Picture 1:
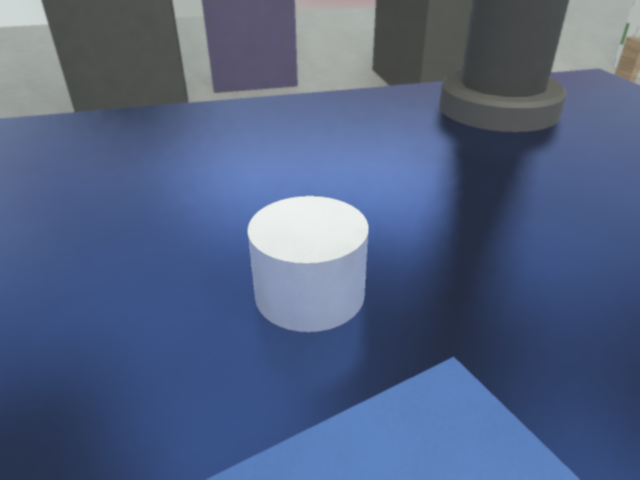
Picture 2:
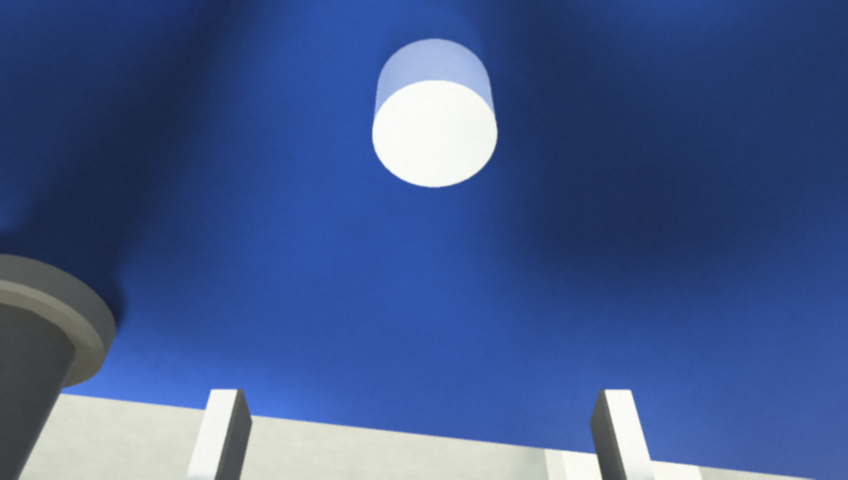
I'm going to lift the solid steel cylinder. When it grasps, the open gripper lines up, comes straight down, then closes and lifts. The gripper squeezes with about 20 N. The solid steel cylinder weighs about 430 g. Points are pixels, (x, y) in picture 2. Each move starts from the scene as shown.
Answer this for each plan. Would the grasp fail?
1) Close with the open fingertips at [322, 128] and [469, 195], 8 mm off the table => Yes.
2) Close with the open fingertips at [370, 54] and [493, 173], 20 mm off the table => No.
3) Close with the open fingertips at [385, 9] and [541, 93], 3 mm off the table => Yes.
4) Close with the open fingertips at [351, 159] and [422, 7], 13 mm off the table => Yes.
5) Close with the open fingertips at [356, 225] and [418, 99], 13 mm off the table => Yes.
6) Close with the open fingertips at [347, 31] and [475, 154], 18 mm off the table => No.
